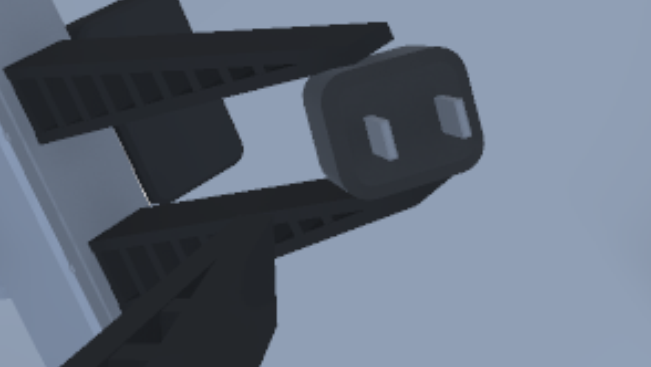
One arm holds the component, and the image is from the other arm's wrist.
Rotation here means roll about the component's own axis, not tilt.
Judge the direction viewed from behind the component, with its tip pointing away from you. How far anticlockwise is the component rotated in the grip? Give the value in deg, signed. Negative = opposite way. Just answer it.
10

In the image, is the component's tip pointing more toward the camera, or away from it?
toward
